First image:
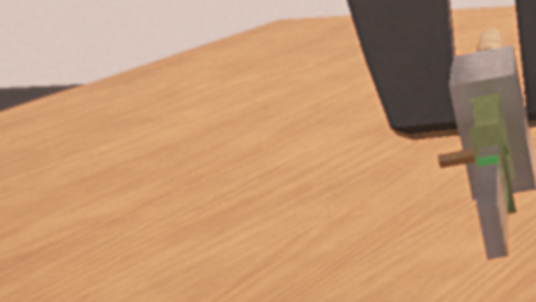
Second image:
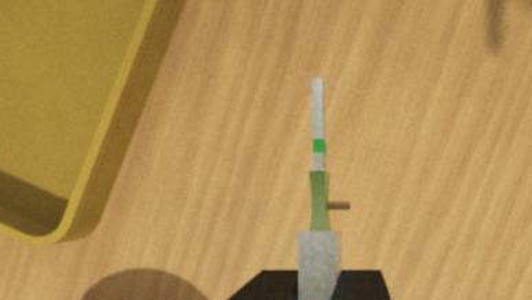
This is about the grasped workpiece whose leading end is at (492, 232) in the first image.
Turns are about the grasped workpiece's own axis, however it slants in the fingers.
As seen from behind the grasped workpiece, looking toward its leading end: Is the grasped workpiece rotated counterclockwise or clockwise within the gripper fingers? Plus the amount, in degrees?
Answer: 4° clockwise
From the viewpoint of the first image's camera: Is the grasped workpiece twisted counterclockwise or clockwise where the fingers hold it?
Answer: Counterclockwise
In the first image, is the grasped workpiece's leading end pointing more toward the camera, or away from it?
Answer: Toward
